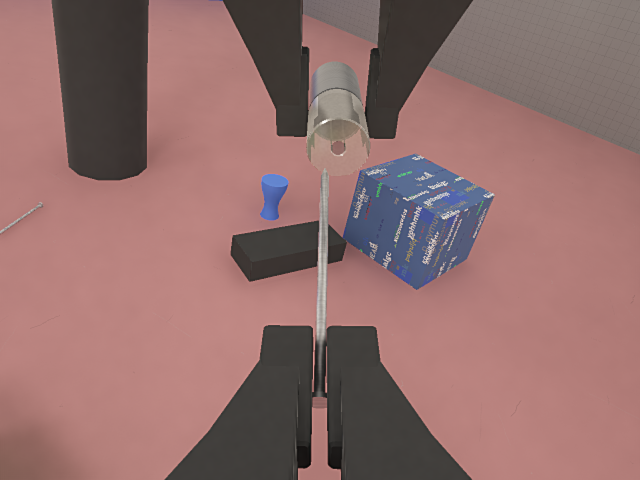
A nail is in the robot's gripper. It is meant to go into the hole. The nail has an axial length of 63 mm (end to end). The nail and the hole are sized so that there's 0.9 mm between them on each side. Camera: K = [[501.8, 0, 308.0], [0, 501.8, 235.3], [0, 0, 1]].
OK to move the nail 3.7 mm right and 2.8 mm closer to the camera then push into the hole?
Not yet. Tilt the nail's back end 13° closer to the camera, pivoting on its tip. Then make that move, and slide it straight in.
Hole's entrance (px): (338, 148)
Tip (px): (325, 168)
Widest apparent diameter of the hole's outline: 15 px
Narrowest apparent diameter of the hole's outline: 13 px
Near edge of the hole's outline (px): (338, 141)
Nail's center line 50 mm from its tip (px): (320, 336)
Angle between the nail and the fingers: 13°
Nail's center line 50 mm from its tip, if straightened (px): (326, 297)
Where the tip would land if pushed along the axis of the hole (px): (324, 158)
